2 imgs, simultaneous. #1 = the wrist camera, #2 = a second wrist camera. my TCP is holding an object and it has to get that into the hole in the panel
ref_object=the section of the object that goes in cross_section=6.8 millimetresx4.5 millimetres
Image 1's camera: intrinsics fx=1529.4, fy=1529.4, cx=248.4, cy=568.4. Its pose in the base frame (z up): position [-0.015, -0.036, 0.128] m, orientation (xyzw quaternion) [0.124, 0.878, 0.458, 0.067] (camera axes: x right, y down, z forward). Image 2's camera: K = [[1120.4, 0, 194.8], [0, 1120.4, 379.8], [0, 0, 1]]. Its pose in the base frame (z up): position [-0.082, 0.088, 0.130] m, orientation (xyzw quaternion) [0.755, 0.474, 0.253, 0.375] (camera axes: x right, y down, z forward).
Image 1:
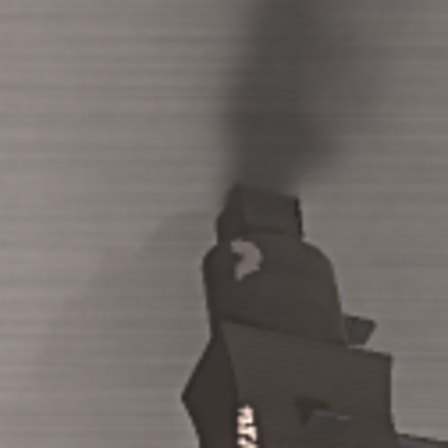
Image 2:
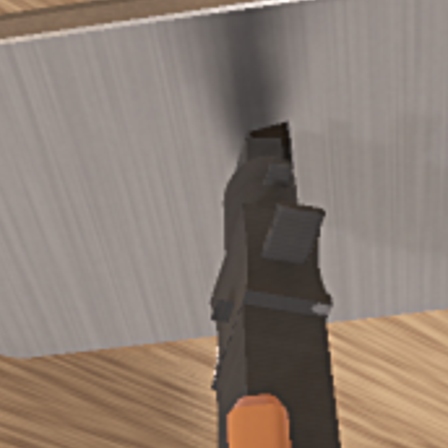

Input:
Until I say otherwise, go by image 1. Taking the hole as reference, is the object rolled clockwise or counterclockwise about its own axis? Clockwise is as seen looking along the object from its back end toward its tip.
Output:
Clockwise
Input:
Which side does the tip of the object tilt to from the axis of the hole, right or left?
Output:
Left
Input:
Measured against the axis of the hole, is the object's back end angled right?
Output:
Yes
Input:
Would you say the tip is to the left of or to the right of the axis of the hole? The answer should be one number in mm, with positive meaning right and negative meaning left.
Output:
-0.7
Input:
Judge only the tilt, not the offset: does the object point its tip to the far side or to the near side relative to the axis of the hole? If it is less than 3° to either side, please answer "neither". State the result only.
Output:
neither
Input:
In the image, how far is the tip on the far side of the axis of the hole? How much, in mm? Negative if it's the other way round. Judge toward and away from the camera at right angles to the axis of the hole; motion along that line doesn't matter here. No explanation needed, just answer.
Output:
-1.9
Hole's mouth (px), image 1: (265, 220)
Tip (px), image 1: (257, 208)
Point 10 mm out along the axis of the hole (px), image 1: (265, 298)
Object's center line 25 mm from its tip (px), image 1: (293, 417)
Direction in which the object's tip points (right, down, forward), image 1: [-0.11, -0.81, 0.57]
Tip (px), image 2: (256, 156)
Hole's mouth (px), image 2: (270, 147)
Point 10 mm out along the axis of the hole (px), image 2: (275, 203)
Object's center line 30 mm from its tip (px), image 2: (267, 319)
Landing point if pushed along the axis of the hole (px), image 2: (256, 153)
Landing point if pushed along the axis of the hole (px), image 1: (257, 204)
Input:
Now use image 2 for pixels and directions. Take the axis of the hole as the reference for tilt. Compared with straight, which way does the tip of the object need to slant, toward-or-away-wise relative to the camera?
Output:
Toward the camera
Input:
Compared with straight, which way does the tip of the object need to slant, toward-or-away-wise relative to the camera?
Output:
Toward the camera
